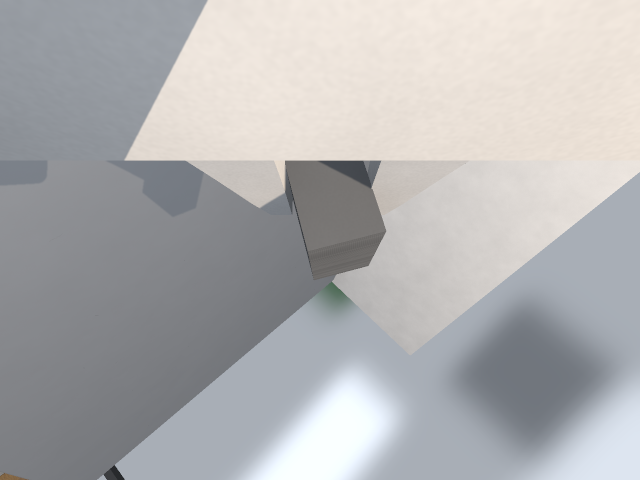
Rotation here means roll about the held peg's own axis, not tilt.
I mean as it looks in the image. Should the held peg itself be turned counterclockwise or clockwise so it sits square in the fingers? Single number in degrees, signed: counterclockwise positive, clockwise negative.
-15

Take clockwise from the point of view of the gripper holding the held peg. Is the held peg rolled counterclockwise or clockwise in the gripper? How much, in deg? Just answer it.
15 degrees counterclockwise

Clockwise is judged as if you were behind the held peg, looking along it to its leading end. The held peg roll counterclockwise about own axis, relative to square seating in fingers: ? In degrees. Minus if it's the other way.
15
